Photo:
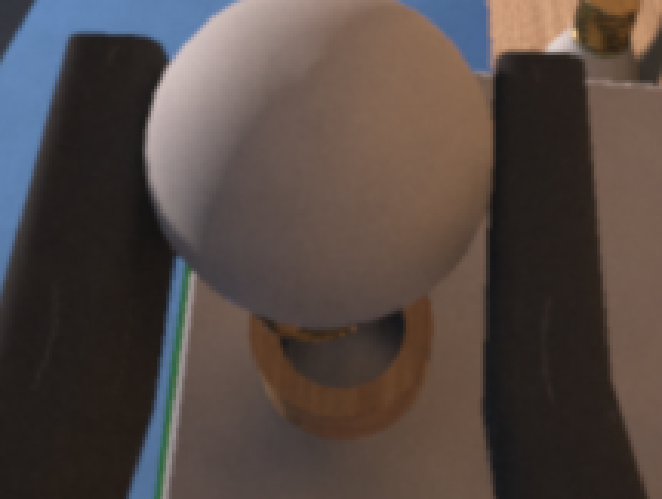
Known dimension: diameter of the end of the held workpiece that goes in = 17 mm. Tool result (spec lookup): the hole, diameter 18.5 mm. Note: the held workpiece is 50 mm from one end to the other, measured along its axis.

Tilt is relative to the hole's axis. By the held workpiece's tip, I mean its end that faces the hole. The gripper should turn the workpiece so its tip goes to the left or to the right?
So the tip goes to the right.
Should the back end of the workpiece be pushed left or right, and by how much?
Left, 4°
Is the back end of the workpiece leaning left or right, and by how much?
Right, 4°
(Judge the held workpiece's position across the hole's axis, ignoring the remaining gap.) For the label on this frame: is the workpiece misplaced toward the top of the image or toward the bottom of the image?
Bottom
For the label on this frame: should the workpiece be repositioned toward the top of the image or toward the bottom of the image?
Top
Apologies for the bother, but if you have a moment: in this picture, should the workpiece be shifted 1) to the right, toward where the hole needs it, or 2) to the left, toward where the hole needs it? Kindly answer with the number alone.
1
